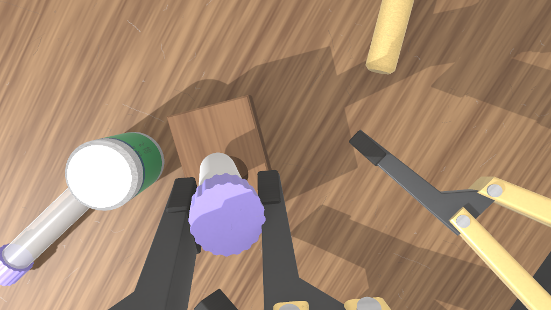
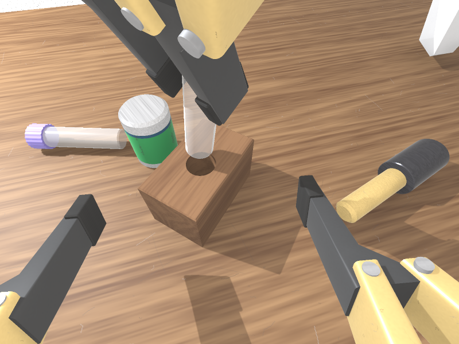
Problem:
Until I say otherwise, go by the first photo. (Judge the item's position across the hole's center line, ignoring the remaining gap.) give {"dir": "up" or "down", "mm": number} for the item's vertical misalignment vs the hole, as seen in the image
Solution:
{"dir": "up", "mm": 3.6}
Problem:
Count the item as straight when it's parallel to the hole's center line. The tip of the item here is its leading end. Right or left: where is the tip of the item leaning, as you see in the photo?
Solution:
left
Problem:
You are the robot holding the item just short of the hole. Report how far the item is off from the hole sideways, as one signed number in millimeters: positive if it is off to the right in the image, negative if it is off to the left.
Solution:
-4.3 mm
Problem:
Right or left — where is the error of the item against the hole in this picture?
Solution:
Left
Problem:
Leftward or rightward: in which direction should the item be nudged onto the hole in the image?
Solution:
Rightward
